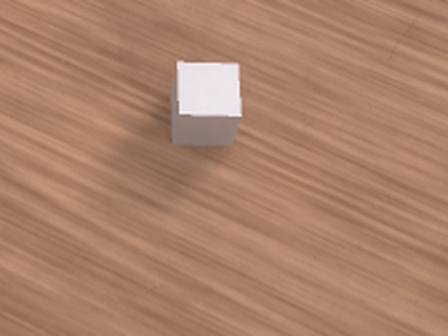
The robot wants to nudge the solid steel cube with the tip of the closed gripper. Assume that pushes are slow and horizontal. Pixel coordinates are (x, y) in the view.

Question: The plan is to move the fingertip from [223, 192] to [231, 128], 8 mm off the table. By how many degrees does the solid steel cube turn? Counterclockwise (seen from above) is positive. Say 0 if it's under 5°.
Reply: 21
